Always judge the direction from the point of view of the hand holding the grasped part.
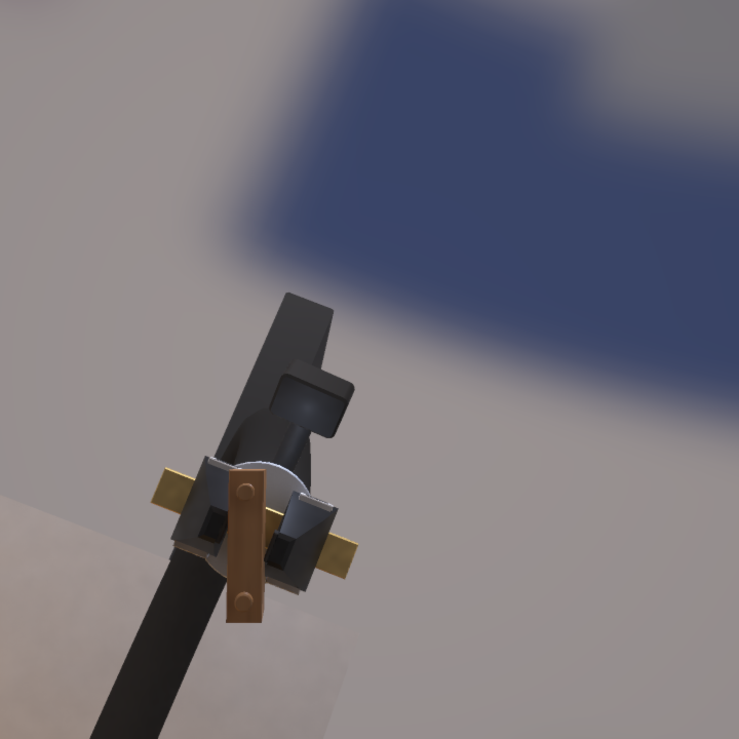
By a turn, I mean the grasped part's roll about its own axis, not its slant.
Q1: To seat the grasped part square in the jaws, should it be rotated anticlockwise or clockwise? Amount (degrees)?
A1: 21.4° anticlockwise
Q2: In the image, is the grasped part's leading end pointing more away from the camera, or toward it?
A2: Toward
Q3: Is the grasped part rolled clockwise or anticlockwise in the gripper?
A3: Clockwise
